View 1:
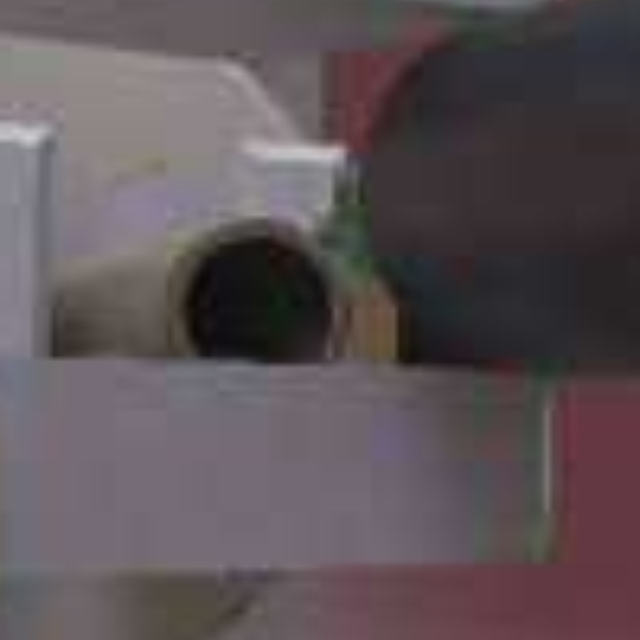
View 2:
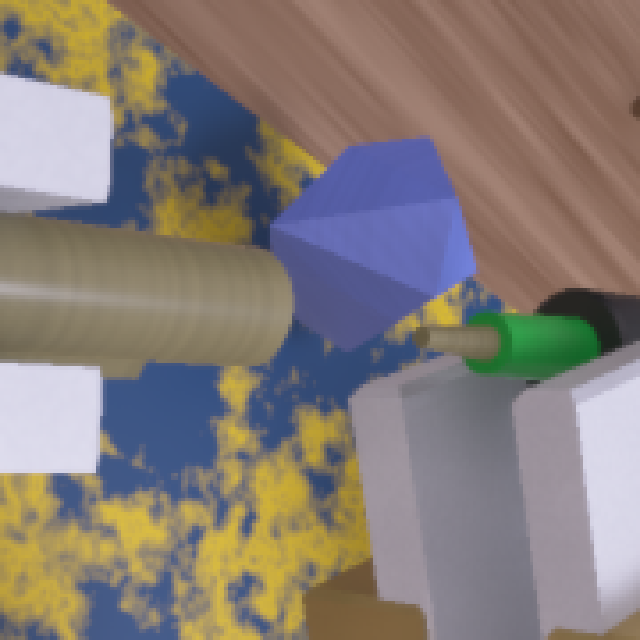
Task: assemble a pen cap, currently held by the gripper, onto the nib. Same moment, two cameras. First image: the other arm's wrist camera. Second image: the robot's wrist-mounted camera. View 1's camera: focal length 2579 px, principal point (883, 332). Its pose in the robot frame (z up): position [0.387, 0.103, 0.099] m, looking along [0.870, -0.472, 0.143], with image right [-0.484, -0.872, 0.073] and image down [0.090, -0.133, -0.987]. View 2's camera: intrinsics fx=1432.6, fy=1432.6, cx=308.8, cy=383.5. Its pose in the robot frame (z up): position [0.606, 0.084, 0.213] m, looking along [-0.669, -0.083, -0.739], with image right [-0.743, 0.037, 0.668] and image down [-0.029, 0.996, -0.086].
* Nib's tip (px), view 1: (335, 229)
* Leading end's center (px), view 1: (258, 311)
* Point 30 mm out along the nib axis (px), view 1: (185, 254)
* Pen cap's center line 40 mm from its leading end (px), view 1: (102, 334)
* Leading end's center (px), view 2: (253, 307)
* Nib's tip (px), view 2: (421, 337)
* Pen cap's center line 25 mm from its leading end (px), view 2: (10, 283)
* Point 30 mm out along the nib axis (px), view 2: (185, 315)
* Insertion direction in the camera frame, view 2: [0.69, 0.04, 0.72]
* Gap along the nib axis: 19.0 mm
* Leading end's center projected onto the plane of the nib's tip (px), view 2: (393, 322)
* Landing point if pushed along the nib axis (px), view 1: (363, 303)
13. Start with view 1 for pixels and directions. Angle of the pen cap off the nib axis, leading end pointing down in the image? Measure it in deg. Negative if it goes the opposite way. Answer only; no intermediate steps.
-1
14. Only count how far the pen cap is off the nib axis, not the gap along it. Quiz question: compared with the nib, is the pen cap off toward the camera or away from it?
Away from it
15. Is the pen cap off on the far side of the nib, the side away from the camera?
Yes
